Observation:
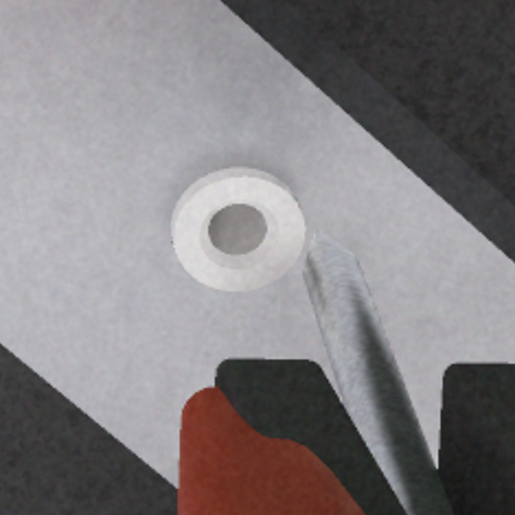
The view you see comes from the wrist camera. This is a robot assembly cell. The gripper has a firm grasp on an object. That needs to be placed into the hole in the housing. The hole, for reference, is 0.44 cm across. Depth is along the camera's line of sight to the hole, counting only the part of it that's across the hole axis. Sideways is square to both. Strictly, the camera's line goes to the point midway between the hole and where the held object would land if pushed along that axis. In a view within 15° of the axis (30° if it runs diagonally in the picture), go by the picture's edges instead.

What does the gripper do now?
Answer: Tilt the object's rear end 5° away from the viewer, pivoting on its tip. Shift the object 0.54 cm to the left. Then guide it straight in.
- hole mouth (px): [239, 234]
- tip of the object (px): [318, 233]
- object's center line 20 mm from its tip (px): [366, 372]
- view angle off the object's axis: 27°
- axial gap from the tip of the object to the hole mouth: 0.28 cm
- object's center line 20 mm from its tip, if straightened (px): [385, 392]
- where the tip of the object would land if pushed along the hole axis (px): [310, 214]
